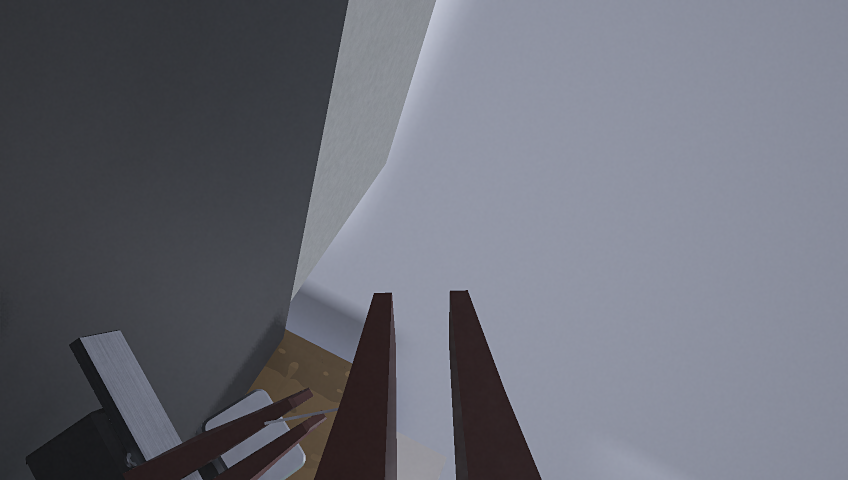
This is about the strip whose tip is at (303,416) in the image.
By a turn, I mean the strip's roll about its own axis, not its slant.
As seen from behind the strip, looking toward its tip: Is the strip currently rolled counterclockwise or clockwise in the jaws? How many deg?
21.6° counterclockwise
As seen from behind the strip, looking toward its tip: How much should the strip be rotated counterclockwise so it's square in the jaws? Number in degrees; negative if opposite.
-21.6
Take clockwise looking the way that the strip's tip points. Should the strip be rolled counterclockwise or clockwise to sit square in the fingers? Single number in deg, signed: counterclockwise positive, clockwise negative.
-21.6
